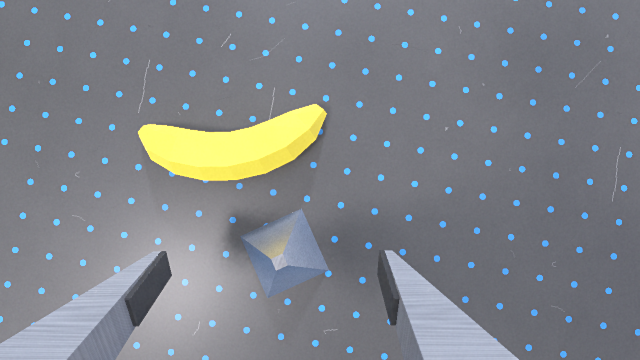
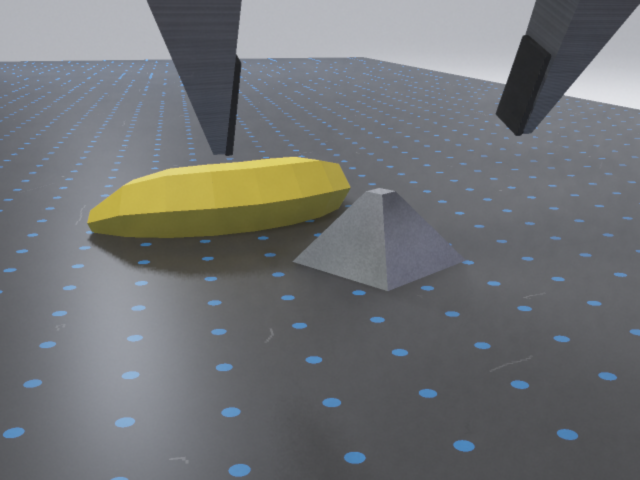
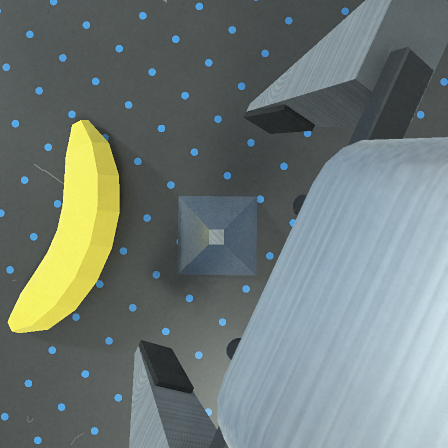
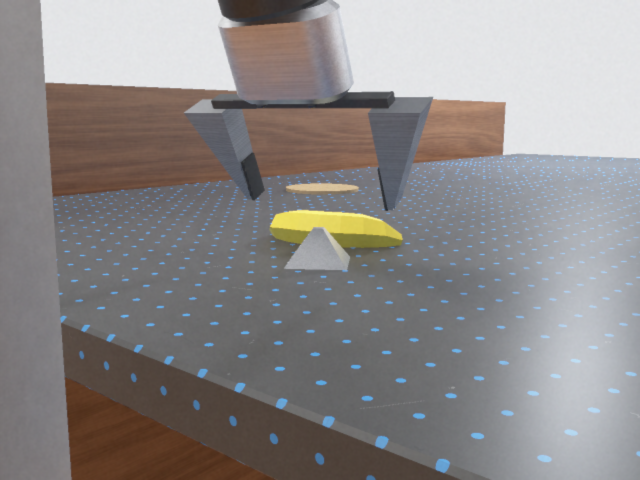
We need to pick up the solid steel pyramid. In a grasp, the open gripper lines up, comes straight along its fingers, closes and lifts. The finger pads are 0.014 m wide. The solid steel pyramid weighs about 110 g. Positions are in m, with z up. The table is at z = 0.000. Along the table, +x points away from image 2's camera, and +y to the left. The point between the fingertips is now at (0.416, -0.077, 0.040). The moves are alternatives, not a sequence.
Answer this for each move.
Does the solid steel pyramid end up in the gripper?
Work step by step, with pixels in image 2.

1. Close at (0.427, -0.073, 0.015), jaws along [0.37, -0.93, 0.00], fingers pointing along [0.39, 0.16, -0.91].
Open fingertips: (220, 219) and (480, 193)
Their height above the table: 0.015 m
Way in: clear.
The fingers overlap it by 0.011 m from their tips.
They meet a corner or a slope.
That's too steep for friction to hold.
Answer: No

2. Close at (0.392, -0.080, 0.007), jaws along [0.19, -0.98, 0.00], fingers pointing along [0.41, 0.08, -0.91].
Open fingertips: (226, 269) and (540, 249)
Their height above the table: 0.007 m
Way in: clear.
The fingers overlap it by 0.002 m from their tips.
They meet a corner or a slope.
That's too steep for friction to hold.
Answer: No
